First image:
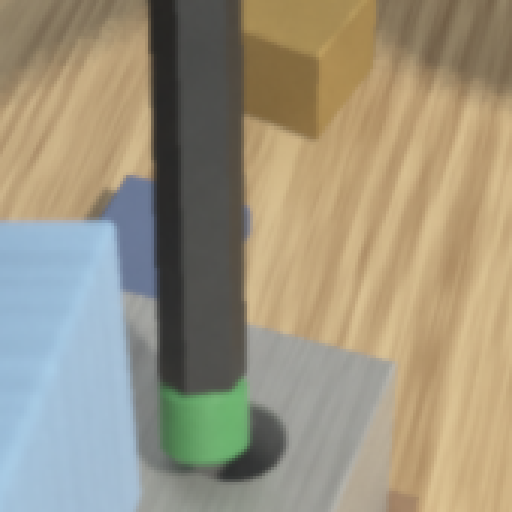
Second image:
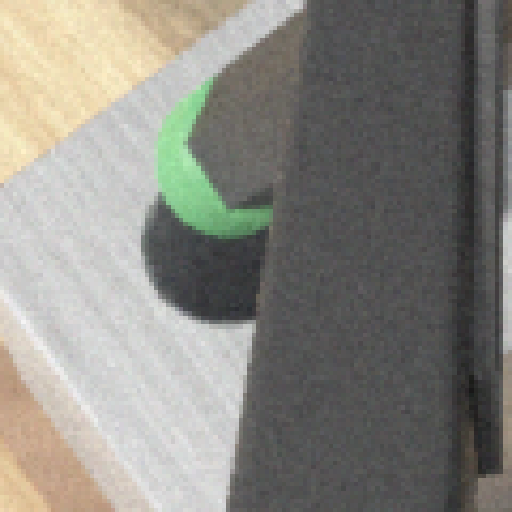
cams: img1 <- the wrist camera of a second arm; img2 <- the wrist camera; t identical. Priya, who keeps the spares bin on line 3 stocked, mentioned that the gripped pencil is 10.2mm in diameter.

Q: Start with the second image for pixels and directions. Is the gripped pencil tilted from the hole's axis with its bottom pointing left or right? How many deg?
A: 17 degrees left

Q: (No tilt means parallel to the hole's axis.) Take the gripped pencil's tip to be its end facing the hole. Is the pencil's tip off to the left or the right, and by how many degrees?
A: The left, 17°

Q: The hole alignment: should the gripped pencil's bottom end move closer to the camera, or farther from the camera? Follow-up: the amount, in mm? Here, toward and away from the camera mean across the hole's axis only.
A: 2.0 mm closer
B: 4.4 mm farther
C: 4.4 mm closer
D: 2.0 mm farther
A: C

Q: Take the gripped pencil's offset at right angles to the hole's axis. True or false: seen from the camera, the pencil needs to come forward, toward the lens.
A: True

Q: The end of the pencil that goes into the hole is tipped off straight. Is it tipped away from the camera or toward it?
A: away

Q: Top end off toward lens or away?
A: toward
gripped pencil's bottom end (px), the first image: x=204, y=449
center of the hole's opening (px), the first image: x=234, y=440
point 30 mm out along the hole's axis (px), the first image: x=231, y=263
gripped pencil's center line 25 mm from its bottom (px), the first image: x=199, y=246
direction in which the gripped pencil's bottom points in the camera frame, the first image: [-0.03, 0.94, 0.33]
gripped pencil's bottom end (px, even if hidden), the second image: x=224, y=161
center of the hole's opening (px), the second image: x=233, y=235
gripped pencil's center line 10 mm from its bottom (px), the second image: x=263, y=135
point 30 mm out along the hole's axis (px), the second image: x=177, y=39
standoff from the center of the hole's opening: 1.9 mm
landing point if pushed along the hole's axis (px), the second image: x=227, y=173
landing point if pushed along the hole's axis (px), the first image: x=204, y=460
